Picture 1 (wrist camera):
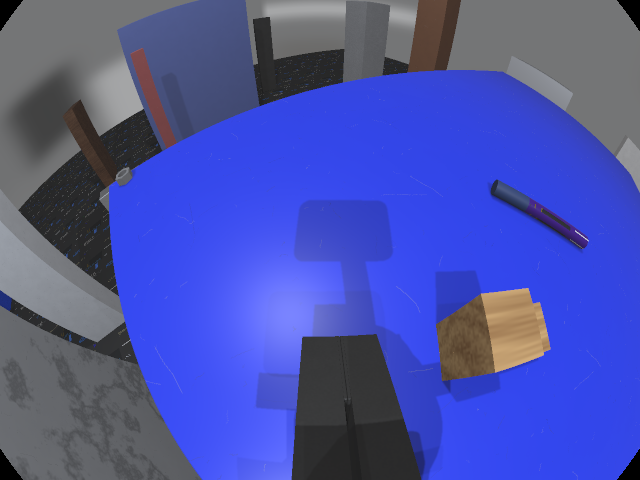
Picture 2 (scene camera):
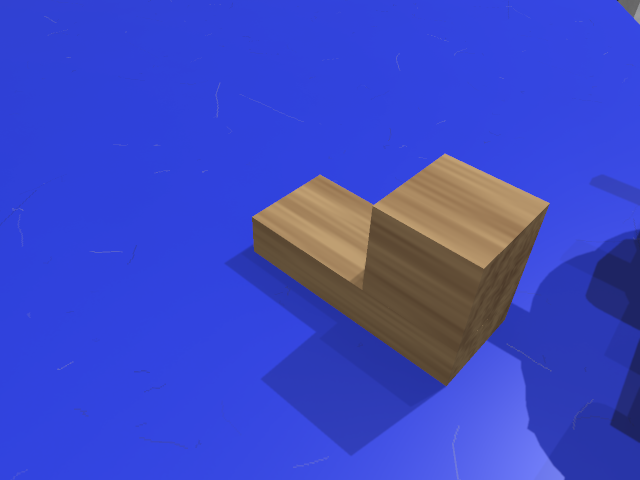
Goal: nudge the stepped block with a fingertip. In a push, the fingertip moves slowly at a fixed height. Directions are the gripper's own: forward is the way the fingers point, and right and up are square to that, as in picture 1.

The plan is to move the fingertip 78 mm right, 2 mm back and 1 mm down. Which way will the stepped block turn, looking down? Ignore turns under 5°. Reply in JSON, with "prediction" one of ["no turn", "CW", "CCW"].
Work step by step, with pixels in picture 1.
The push goes from (339, 354) to (491, 336).
In picture 1, it goes mostly right.
The center of mass is at (497, 338). Projected to the push's height, it's at (507, 333).
The push's line passes through the center of mass.
Pushing right, through the center of mass, slides it with almost no turn.
Answer: {"prediction": "no turn"}

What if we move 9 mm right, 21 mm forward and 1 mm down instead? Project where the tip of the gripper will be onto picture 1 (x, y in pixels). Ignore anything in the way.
(354, 326)

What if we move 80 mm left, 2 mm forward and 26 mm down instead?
(187, 375)
